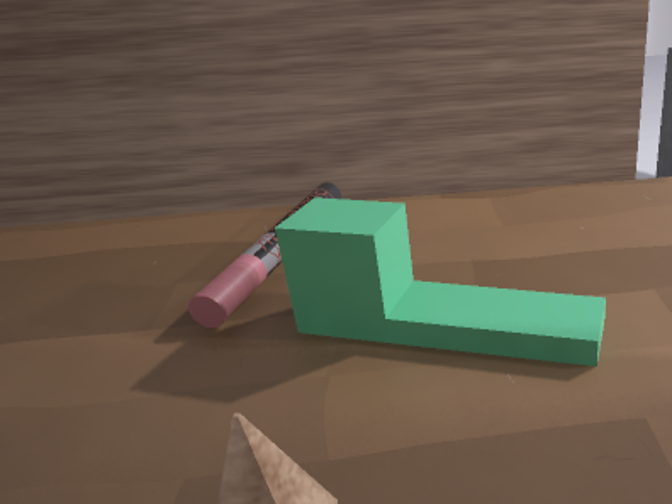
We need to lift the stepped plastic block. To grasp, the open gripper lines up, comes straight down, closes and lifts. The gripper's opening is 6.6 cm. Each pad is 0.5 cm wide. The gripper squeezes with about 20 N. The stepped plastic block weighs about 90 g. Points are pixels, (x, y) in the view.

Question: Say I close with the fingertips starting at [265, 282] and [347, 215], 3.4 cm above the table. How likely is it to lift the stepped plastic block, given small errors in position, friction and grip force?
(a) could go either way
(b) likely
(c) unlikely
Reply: b
